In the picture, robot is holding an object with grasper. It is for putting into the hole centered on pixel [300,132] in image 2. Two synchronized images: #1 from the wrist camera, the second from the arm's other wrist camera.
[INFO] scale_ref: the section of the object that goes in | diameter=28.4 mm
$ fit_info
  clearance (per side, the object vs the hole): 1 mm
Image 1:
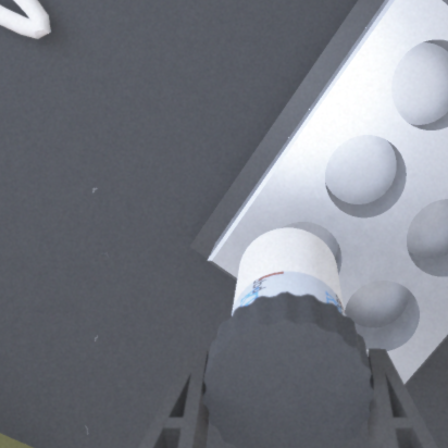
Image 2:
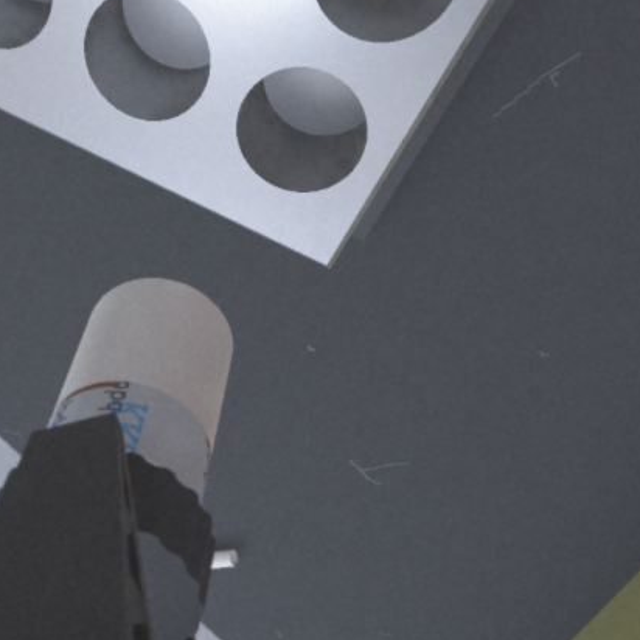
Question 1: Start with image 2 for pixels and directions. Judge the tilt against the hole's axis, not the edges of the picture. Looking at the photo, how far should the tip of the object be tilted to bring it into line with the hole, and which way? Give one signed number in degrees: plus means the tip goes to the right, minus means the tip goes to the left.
6°
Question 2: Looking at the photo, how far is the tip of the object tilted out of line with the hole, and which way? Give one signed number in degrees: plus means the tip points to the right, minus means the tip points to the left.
-6°
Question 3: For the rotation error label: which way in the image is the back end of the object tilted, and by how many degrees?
Right, 6°
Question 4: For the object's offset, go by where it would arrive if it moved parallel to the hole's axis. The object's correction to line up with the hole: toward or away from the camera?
Toward
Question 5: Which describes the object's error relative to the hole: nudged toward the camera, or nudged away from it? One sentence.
It's nudged away from the camera.
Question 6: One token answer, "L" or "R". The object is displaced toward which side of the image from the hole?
L
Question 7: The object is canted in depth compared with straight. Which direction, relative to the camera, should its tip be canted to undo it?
Toward the camera
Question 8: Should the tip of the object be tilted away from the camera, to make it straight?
No
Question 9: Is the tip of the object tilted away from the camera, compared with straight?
Yes
